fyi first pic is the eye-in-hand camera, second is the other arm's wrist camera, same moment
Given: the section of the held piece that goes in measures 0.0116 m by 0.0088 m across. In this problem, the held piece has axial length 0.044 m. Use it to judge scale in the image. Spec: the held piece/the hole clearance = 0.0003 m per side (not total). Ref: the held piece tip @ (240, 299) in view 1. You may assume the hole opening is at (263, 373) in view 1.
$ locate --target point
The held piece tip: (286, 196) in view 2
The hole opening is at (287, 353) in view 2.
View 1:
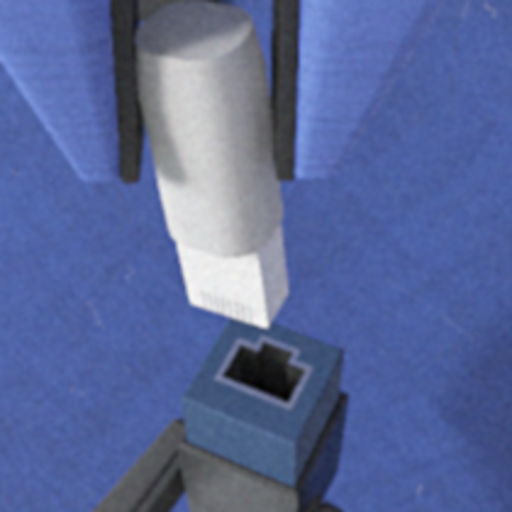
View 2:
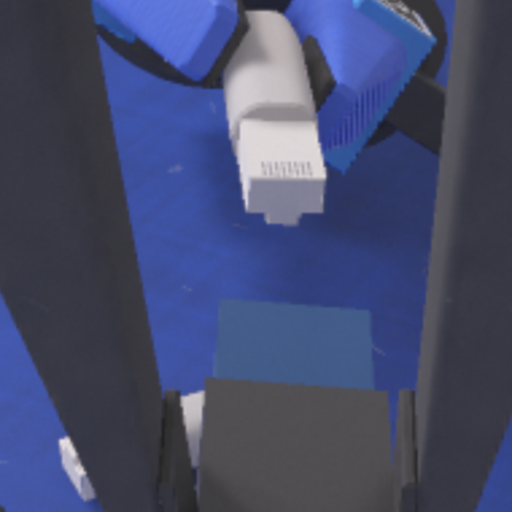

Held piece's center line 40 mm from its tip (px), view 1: (198, 57)
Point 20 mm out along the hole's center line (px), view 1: (262, 303)
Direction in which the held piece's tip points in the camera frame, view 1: [0.15, 0.75, 0.65]
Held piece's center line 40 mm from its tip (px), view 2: (259, 51)
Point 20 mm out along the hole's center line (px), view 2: (287, 259)
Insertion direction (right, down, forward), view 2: [0.02, 0.79, -0.61]
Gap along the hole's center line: 27.9 mm
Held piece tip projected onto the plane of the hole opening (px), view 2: (286, 325)
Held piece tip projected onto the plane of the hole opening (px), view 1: (245, 398)

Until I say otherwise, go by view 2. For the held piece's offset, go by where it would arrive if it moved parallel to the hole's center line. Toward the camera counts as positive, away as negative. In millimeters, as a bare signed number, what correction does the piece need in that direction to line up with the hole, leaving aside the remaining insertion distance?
-5.6

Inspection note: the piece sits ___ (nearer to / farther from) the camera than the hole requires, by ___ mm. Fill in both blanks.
Nearer to, 5.6 mm

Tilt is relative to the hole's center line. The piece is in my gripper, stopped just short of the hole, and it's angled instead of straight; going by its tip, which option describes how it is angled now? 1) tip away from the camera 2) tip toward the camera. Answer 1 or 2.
2

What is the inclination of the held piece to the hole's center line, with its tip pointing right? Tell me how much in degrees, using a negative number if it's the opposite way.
6

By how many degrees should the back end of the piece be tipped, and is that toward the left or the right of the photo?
6°, toward the right.
